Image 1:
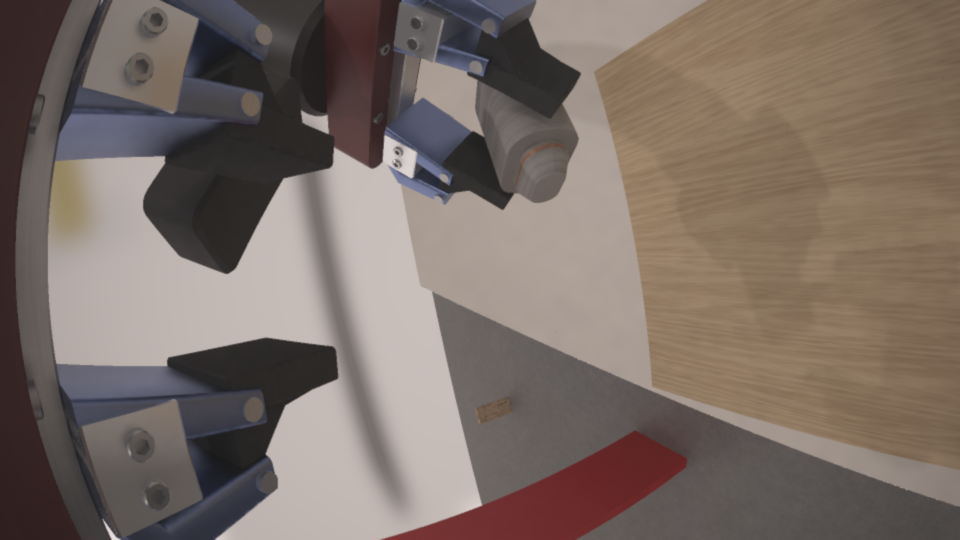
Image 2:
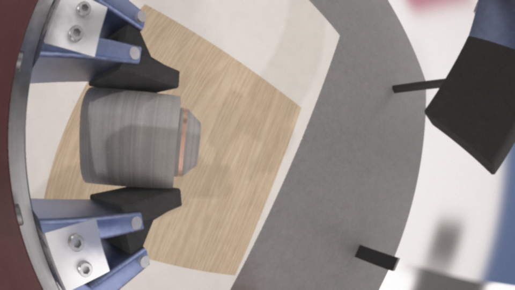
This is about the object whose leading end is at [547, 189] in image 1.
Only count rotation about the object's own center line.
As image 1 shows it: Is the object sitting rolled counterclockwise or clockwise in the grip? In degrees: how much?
Counterclockwise, 12°
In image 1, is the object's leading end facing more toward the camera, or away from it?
Toward
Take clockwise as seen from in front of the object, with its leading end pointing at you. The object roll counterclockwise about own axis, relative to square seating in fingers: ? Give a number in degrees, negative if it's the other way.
12
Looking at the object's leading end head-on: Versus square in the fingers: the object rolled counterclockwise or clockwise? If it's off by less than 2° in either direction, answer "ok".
Counterclockwise
